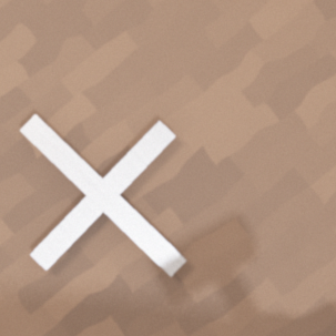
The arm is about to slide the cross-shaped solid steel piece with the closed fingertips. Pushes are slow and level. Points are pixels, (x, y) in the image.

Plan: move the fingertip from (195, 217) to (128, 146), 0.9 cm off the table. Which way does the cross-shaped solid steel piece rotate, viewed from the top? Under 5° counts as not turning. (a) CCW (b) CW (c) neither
a
